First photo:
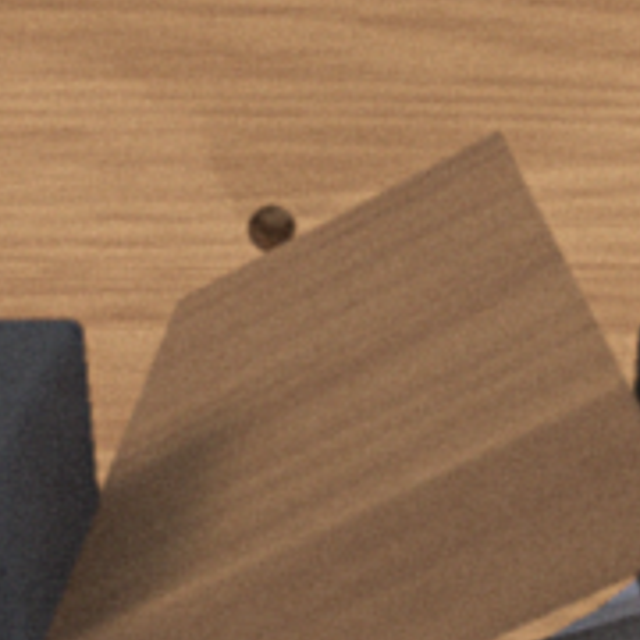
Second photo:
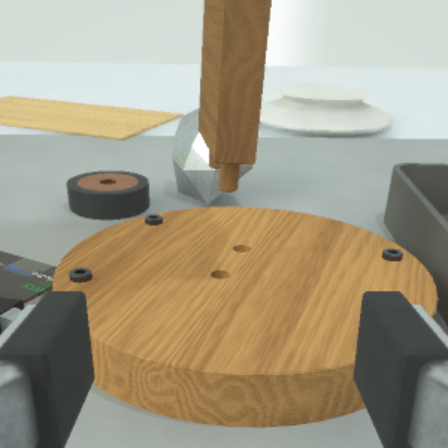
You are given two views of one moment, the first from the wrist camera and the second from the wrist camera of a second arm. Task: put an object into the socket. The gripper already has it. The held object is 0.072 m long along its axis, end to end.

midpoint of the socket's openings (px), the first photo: (361, 229)
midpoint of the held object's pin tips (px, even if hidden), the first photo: (360, 241)
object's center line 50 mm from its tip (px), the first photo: (361, 438)
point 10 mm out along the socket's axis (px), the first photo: (361, 247)
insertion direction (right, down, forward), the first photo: [0.00, -0.36, 0.93]
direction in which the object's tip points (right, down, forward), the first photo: [0.00, -0.41, 0.91]
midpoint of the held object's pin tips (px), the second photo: (222, 178)
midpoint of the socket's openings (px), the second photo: (231, 260)
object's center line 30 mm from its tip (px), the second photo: (230, 53)
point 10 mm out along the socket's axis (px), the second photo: (232, 228)
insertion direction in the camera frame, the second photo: [-0.02, 0.83, 0.55]
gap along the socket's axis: 24 mm
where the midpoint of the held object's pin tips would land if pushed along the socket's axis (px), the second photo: (220, 259)
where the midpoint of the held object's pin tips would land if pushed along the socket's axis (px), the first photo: (360, 199)
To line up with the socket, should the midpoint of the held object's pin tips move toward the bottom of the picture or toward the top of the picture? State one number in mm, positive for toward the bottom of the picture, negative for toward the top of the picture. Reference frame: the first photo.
3
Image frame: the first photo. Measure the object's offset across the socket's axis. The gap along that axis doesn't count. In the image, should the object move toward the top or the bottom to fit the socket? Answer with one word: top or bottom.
bottom
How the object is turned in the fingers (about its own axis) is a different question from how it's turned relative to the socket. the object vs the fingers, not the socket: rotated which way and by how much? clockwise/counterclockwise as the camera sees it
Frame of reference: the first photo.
counterclockwise, 28°
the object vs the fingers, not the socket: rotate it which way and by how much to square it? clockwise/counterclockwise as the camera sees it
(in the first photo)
clockwise, 28°
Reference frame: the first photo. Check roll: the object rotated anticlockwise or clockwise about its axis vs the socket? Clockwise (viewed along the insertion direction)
anticlockwise
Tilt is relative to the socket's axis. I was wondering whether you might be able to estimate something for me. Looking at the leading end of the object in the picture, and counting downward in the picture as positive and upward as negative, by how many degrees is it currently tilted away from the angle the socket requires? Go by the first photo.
-3°
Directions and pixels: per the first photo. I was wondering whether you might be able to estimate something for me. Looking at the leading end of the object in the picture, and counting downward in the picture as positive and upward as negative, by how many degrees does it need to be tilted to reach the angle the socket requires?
+3°
